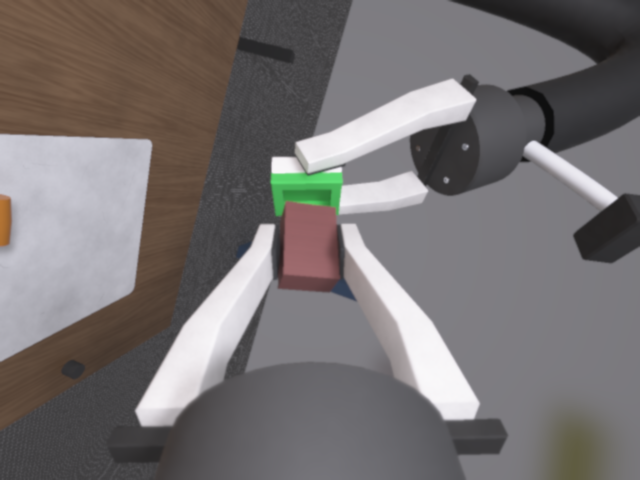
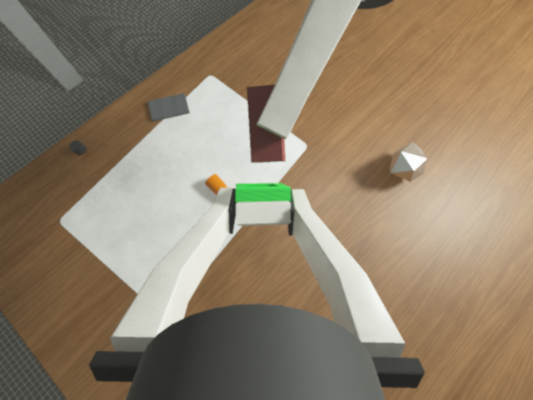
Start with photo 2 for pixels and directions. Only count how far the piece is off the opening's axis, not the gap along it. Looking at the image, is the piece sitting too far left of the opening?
No
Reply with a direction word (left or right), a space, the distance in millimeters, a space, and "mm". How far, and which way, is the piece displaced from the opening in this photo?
right 6 mm
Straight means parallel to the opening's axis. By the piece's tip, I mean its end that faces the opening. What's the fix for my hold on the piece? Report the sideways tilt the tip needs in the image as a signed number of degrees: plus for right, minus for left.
-2°
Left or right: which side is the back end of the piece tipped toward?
Left
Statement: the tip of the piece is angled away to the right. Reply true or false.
true
